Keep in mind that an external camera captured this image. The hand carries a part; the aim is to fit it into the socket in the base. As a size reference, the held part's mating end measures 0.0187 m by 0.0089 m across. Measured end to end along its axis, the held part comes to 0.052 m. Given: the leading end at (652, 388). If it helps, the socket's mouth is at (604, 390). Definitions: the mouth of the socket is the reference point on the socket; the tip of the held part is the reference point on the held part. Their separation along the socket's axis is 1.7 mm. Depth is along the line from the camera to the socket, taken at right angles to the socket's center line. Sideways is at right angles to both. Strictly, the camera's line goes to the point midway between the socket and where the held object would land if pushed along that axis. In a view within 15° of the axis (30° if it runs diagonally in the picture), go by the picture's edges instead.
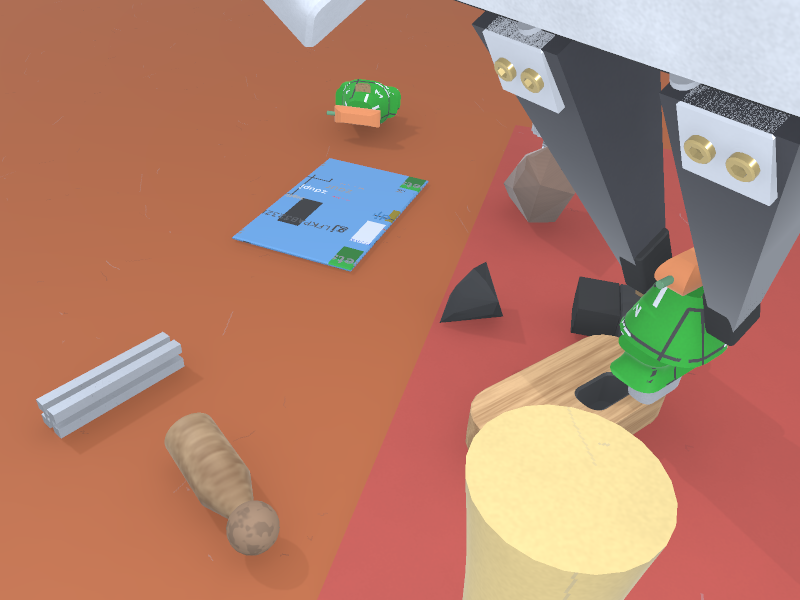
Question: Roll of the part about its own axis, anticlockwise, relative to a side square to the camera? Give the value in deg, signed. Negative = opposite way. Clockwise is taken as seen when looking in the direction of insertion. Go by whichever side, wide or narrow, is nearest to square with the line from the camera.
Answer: -24
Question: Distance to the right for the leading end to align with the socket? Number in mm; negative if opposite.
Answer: -13.5
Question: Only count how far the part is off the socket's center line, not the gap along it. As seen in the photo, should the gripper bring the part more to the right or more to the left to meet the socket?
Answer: It should bring it more to the left.
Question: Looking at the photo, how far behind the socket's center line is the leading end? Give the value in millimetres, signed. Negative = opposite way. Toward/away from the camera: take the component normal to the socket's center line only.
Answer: 7.0
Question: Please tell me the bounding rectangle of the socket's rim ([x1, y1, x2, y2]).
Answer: [577, 373, 631, 408]
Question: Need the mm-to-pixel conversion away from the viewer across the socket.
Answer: 2.0
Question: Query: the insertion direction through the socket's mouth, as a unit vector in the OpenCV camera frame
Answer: [-0.06, 0.81, 0.59]
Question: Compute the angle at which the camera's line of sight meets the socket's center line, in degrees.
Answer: 50
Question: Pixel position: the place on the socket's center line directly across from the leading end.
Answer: (605, 386)
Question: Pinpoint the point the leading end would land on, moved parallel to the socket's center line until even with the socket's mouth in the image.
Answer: (651, 392)
